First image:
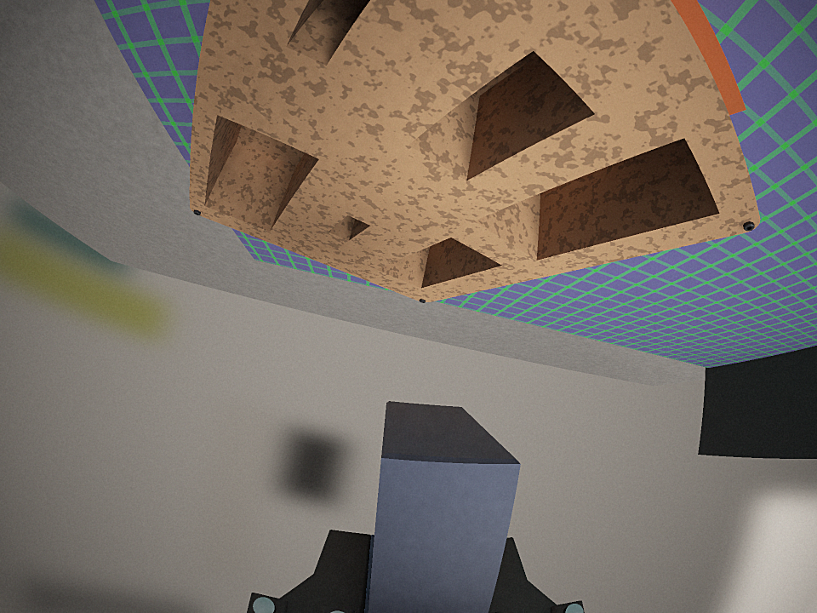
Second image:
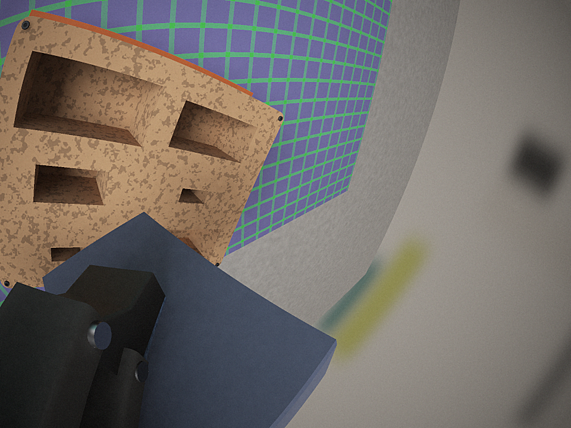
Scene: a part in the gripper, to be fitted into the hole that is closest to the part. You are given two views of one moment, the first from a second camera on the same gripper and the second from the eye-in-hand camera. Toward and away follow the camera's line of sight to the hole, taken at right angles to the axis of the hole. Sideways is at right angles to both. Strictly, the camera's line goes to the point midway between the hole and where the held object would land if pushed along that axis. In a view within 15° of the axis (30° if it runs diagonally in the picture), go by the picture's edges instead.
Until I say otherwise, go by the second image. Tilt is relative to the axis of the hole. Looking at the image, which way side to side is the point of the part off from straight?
Left

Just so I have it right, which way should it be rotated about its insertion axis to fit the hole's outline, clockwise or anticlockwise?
Clockwise

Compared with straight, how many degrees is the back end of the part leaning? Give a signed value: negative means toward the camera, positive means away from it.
-9°

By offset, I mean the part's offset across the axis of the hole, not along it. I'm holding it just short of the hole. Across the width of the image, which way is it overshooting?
To the right.
